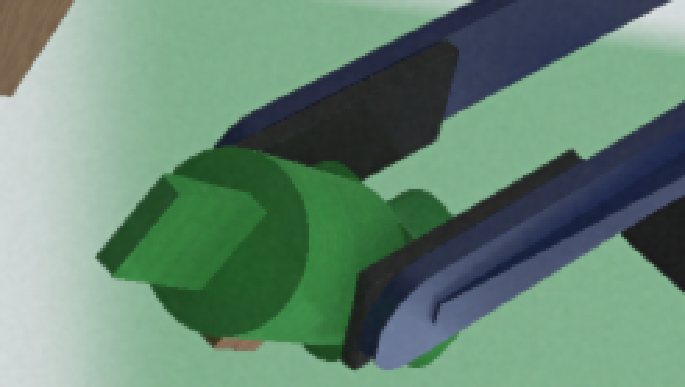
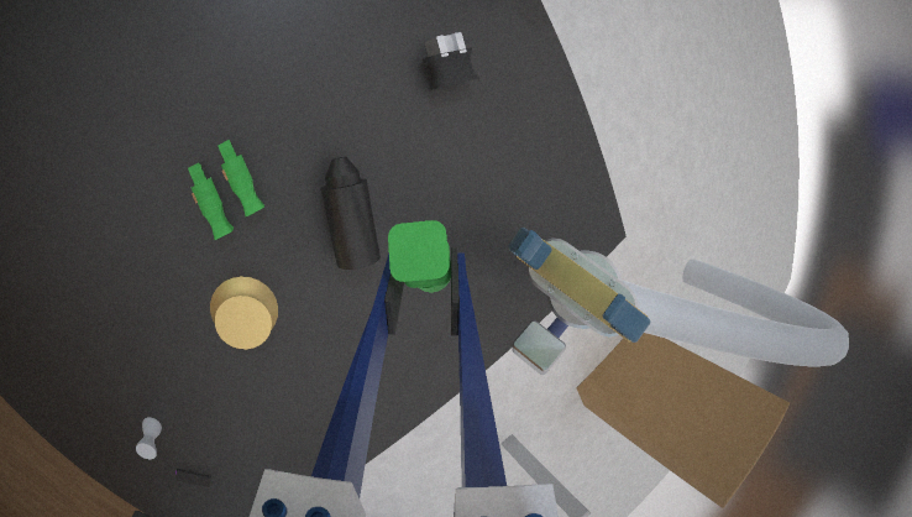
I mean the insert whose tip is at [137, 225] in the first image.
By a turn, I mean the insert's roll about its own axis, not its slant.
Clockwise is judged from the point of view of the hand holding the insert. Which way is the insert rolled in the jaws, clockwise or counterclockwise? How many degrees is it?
6° counterclockwise
